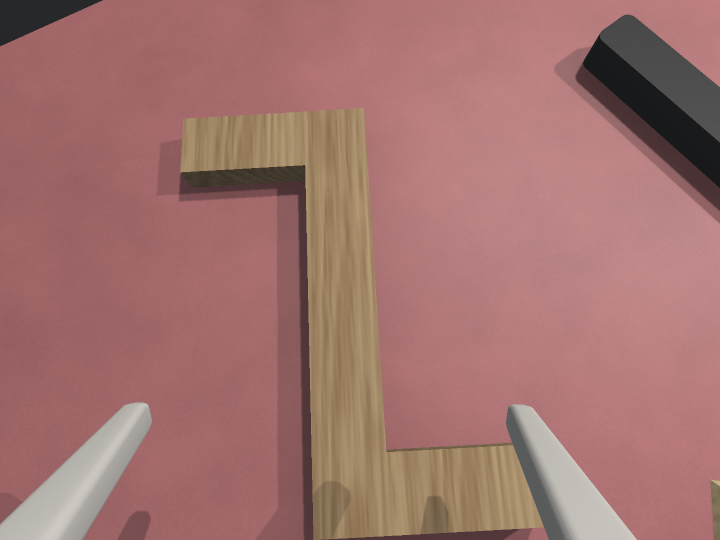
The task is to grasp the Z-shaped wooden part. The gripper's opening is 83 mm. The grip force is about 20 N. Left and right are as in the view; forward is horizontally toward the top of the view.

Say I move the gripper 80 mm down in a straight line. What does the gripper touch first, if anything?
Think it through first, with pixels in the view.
Path of the gripper's tip: [327, 414] to [344, 415]
Height above the table: 56 mm to -24 mm
After 49 mm, a finger hits the Z-shaped wooden part at [488, 447].
Answer: The Z-shaped wooden part
